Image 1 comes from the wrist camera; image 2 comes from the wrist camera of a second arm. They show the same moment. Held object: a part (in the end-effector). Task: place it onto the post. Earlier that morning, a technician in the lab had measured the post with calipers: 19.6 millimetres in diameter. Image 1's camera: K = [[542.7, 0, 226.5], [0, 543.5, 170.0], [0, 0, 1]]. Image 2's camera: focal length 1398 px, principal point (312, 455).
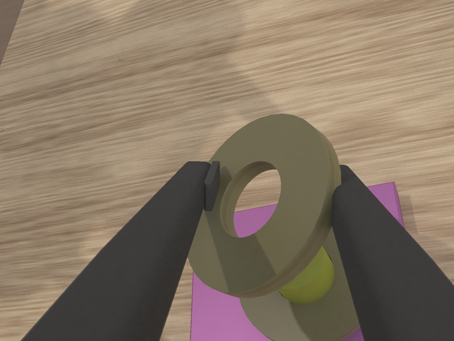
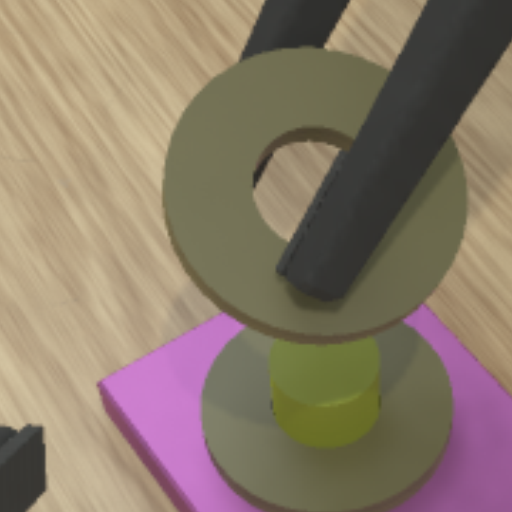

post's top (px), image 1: (292, 258)
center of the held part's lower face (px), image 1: (262, 206)
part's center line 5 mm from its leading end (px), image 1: (249, 198)
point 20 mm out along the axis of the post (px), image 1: (271, 230)
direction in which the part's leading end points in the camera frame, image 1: [0.69, 0.41, 0.60]
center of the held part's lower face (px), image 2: (312, 201)
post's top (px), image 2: (324, 359)
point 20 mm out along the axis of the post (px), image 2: (320, 288)
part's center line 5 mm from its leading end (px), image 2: (318, 188)
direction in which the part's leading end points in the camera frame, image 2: [-0.16, 0.22, 0.96]
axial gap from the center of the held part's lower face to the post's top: 36.8 mm
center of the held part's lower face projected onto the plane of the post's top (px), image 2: (320, 342)
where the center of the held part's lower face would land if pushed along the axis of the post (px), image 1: (303, 261)

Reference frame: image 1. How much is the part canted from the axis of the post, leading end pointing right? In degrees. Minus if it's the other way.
22

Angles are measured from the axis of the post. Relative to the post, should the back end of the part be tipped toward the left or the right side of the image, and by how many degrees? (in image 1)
Toward the right side, 22 degrees

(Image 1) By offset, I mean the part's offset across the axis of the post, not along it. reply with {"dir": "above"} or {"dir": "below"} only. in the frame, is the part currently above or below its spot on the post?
{"dir": "below"}

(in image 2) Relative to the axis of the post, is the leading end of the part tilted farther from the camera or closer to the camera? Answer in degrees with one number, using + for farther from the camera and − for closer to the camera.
19
